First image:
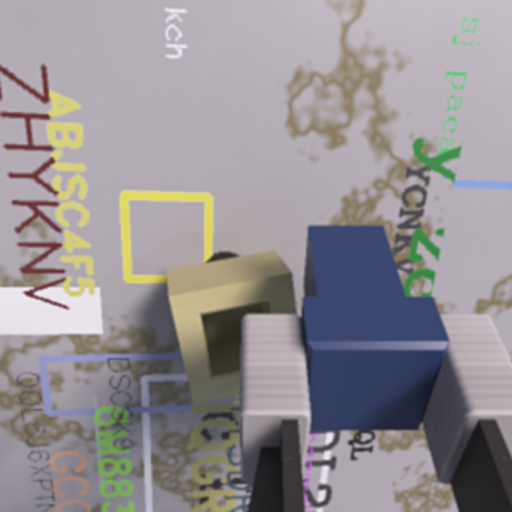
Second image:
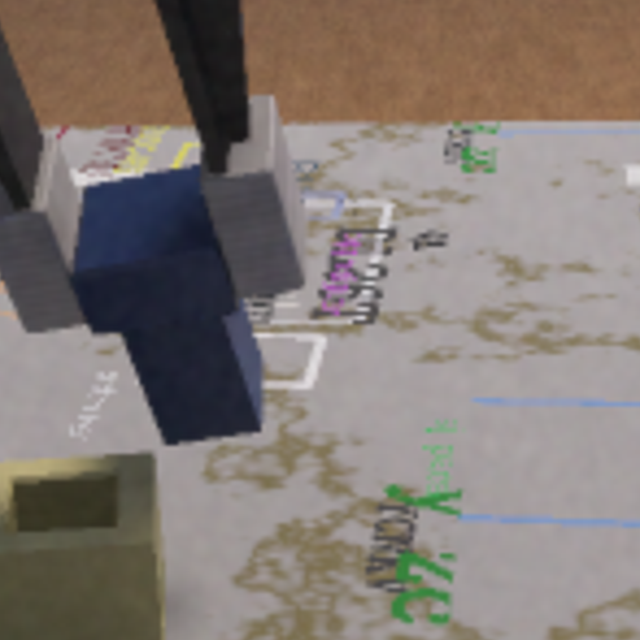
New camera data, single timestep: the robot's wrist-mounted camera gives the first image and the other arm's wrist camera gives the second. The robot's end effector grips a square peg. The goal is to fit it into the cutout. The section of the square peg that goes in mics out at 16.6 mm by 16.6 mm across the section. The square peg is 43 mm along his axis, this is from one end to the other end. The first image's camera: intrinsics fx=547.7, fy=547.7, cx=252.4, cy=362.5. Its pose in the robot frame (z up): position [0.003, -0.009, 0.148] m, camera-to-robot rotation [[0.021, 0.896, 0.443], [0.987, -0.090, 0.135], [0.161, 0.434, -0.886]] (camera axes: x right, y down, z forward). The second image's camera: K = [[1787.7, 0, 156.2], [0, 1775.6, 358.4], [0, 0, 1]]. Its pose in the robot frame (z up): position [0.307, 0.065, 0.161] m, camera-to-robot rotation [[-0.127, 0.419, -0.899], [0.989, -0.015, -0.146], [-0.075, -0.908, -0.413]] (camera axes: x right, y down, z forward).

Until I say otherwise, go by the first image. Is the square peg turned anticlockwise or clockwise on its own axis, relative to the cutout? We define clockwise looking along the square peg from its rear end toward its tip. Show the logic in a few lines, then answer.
Across its tip, its midline runs from [309, 255] to [373, 255]
Matched to the cutout, that would run from [309, 258] to [373, 251]
So it's rolled about 7° clockwise
Answer: clockwise
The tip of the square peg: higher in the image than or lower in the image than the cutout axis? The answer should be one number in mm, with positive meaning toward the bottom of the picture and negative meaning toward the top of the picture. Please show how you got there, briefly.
Tip at [341, 255], cutout at [240, 340]
Gap along the axis ≈ 5.7 mm
Pushed straight in, it lands at [333, 248]
Its miss has a component of 87.0 px toward the top of the picture
Scale that way ≈ 3.85 px/mm
Offset = 87.0 / 3.85 = 22.6 mm
Answer: -22.6
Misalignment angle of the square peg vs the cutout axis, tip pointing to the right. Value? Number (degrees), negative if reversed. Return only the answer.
9
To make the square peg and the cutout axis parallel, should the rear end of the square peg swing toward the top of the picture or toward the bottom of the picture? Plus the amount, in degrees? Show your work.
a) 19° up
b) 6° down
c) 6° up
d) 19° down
Tip at [341, 255]
30 mm back along its center line: [358, 343]
If it were straight, that would be at [390, 297]
The difference has a component of 48.4 px toward the bottom of the picture
At about 4.97 px/mm, that's 48.4 / 4.97 = 9.7 mm
Its rear end leans asin(9.7 / 30) = 19° that way, so its tip points toward the top of the picture
Answer: a
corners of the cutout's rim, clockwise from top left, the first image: [200, 316], [269, 302], [278, 364], [213, 377]
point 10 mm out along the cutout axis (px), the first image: [246, 357]
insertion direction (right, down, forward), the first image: [-0.16, -0.43, 0.89]
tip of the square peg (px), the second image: [216, 407]
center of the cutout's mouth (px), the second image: [61, 501]
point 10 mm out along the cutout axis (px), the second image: [55, 446]
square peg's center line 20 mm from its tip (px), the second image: [185, 322]
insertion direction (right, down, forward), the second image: [0.07, 0.91, 0.41]
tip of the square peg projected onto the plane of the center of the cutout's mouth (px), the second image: [218, 437]
